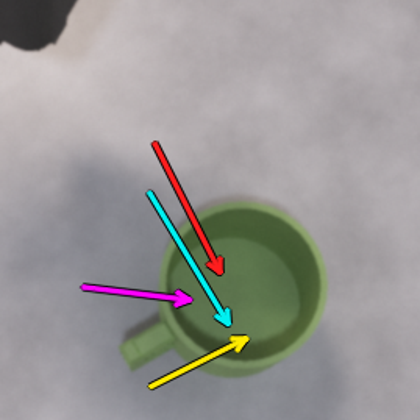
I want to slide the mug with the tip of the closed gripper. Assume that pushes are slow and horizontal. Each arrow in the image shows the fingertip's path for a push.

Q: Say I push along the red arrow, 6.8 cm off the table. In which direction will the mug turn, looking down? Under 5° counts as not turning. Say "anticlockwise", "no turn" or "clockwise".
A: no turn
